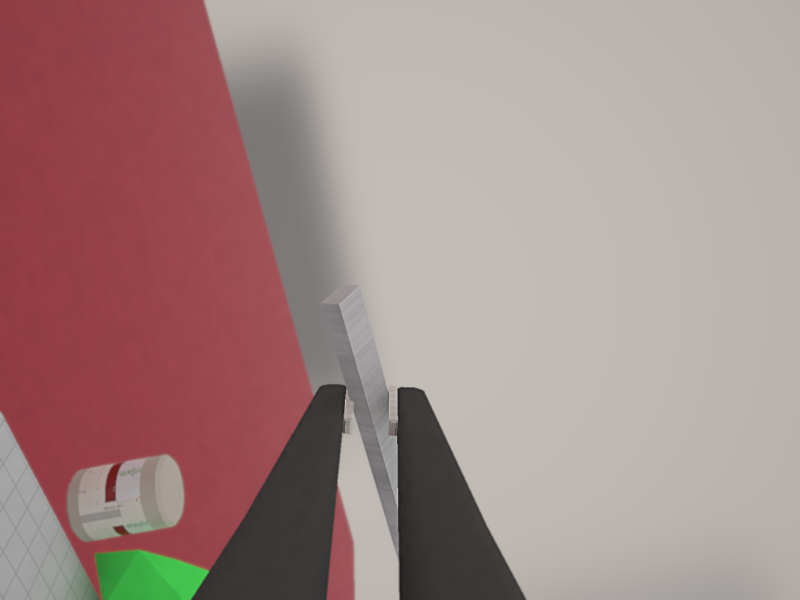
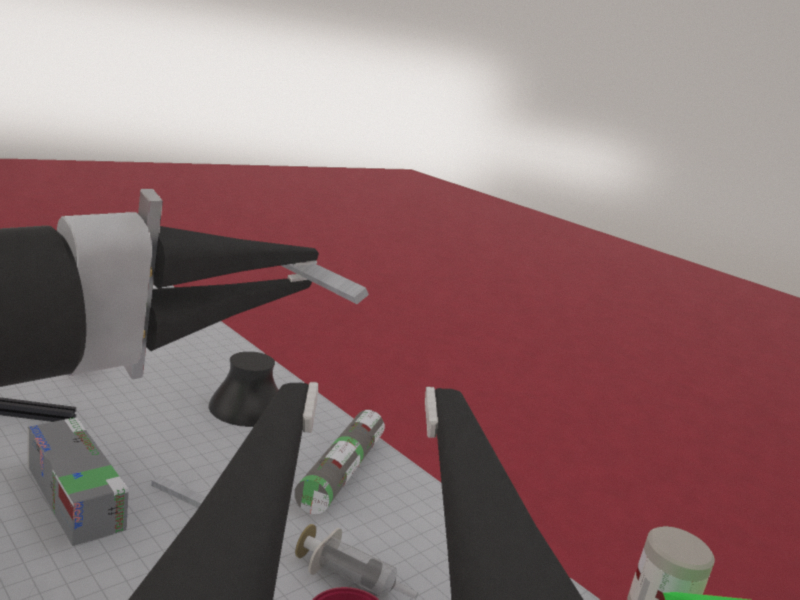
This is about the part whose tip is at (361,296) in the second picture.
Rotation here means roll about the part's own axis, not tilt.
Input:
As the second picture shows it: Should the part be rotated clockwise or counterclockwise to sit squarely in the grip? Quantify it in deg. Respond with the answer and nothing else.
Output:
30° clockwise
